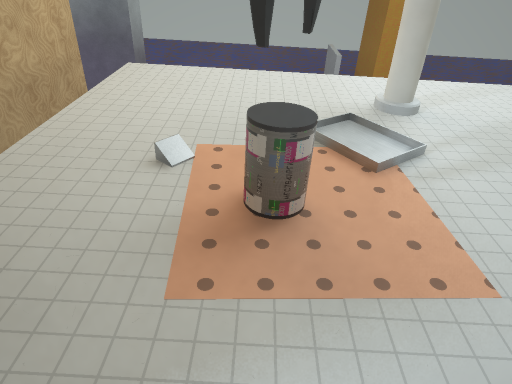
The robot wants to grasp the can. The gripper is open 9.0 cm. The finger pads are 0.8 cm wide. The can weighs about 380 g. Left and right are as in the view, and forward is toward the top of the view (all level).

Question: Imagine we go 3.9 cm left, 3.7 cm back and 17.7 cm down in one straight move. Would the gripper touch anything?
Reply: Yes.
